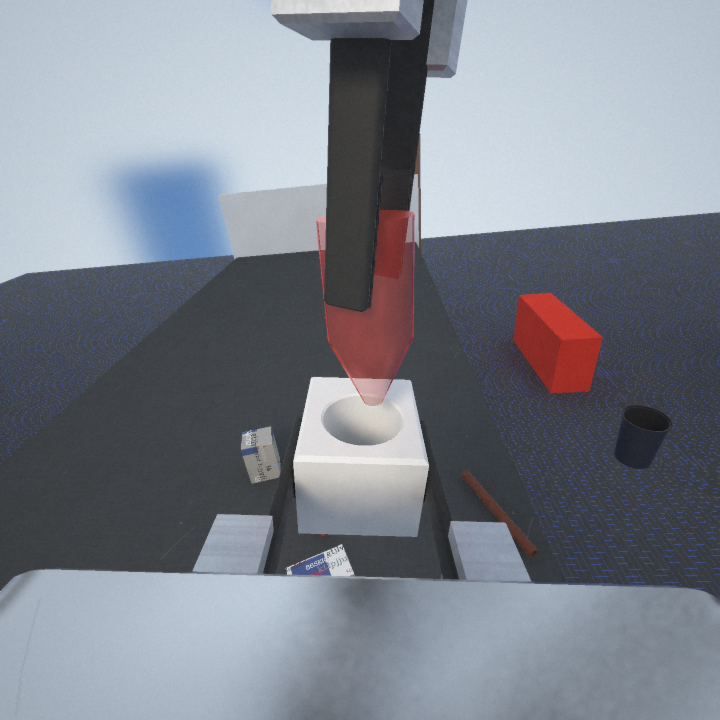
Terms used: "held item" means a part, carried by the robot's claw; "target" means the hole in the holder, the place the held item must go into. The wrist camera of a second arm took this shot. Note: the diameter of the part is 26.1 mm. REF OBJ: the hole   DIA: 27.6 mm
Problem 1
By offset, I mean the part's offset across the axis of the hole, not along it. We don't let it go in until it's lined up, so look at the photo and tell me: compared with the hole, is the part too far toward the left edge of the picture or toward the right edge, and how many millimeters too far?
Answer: Toward the right edge, 3.2 mm
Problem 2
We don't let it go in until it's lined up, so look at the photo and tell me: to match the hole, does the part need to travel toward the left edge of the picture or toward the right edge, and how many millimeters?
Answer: Toward the left edge, 3.2 mm
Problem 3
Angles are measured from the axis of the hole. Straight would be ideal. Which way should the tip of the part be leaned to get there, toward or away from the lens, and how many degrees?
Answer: Away from the lens, 2°
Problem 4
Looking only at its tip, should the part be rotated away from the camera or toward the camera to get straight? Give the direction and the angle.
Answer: Away from the camera, 2°
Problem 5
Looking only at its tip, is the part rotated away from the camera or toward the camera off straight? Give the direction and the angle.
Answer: Toward the camera, 2°
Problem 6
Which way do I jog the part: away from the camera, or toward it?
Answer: away
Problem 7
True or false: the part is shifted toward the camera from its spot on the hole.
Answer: True
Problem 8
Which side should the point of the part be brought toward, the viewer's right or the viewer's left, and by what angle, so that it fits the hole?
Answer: The viewer's left, 5°
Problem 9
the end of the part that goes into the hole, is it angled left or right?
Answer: right
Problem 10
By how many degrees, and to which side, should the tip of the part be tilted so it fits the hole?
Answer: 5° to the left
